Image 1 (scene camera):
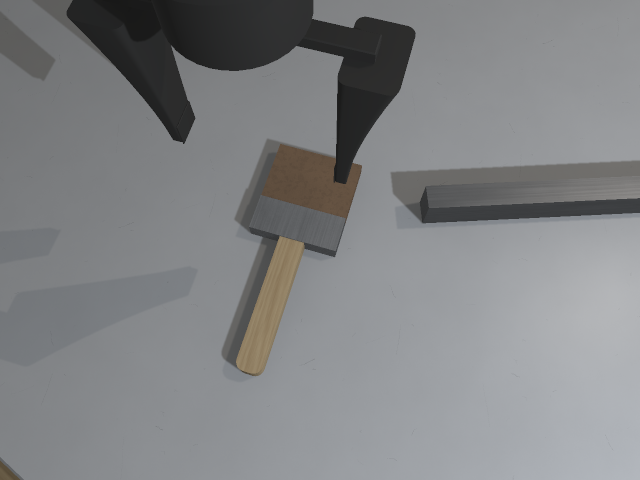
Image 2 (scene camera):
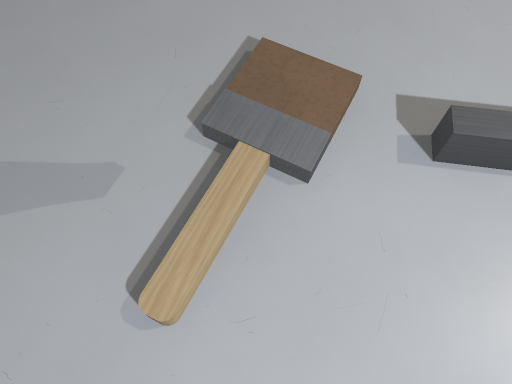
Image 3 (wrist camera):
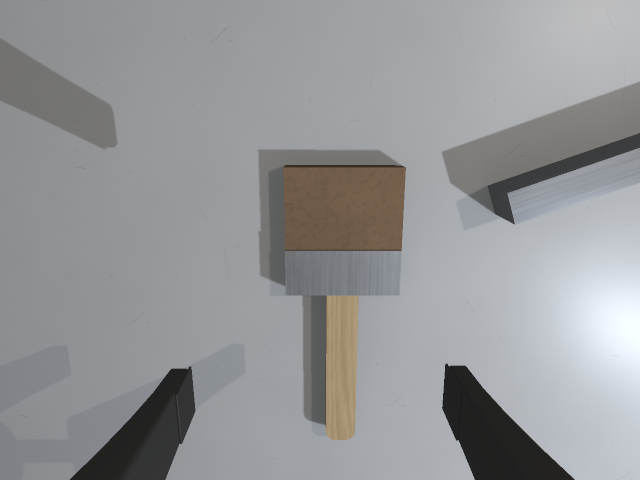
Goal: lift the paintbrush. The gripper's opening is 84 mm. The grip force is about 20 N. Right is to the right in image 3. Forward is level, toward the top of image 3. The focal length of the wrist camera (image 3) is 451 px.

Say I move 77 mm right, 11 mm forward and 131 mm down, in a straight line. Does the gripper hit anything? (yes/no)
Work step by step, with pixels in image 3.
Path of the gripper's tip: (318, 387) to (443, 247)
Height above the table: 115 mm to -16 mm
After 119 mm, a finger hits the paintbrush at (350, 281).
Answer: yes

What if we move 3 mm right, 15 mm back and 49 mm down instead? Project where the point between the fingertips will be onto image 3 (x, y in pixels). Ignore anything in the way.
(325, 354)

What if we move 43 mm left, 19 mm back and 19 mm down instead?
(208, 402)
